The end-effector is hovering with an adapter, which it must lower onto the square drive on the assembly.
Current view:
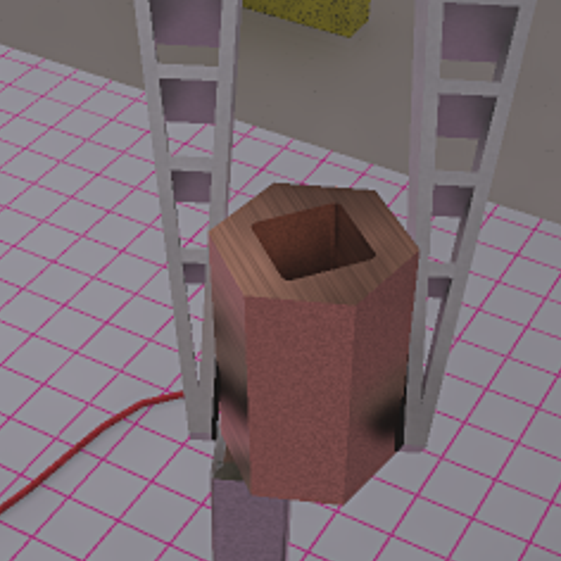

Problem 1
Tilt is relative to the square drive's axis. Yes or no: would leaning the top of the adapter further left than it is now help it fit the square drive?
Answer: no

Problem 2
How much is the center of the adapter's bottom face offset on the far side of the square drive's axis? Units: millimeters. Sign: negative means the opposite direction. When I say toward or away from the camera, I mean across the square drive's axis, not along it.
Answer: -0.2

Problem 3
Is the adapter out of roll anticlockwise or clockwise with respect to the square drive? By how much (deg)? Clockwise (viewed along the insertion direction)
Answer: 26 deg anticlockwise

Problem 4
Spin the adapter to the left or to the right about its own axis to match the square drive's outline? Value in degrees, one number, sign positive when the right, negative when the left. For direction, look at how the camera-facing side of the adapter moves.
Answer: -26

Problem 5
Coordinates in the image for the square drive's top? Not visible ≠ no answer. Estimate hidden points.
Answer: (253, 444)

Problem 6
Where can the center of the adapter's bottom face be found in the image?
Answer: (308, 443)

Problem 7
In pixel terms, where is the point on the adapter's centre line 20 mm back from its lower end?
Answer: (310, 348)

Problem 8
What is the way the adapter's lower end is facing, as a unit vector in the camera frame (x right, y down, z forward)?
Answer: [0.03, 0.62, 0.78]

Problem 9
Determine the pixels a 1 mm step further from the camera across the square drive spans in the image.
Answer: 4.5

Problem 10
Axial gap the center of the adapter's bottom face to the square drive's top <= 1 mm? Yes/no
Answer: Yes

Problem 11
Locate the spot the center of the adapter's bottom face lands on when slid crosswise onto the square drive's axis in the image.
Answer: (253, 440)

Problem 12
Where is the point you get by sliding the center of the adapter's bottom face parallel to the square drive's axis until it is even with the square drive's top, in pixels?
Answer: (307, 447)
